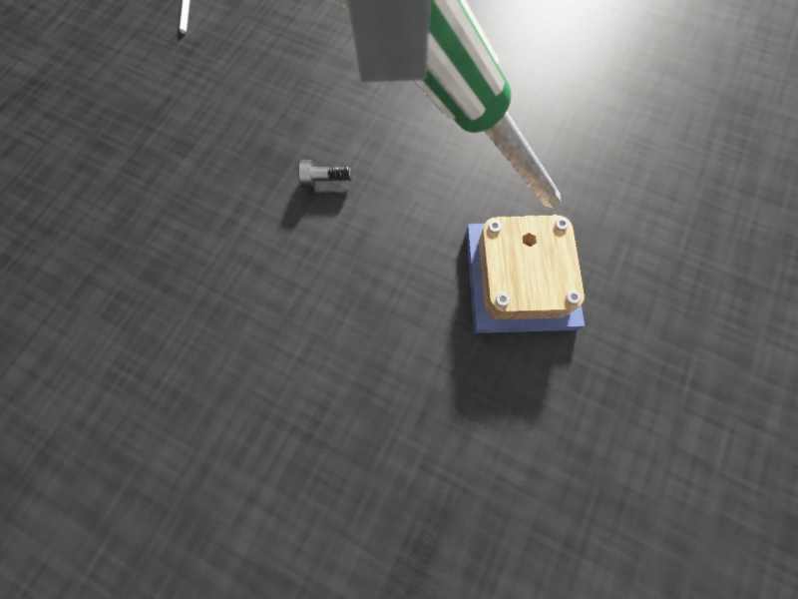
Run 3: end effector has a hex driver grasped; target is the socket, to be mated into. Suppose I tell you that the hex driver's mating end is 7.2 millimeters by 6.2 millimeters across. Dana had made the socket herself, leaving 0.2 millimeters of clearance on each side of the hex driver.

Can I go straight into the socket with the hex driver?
Not yet. Swing the hex driver's upper end 31° to the right and 8° toward the top of the picture, pivoting on its tip. Shift the hex driver 0.7 mm to the right and 0.5 mm toward the bottom of the picture. Then slide it straight in.
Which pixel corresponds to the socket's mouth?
(529, 239)
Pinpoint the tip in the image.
(552, 199)
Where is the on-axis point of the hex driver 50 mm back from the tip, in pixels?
(513, 146)
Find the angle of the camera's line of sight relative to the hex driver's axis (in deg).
23°
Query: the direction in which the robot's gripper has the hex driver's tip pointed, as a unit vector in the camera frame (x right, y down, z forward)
[0.54, 0.12, 0.83]
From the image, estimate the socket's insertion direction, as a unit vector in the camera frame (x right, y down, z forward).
[0.03, 0.30, 0.95]
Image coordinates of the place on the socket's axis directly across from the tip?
(554, 201)
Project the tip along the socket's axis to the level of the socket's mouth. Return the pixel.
(527, 238)
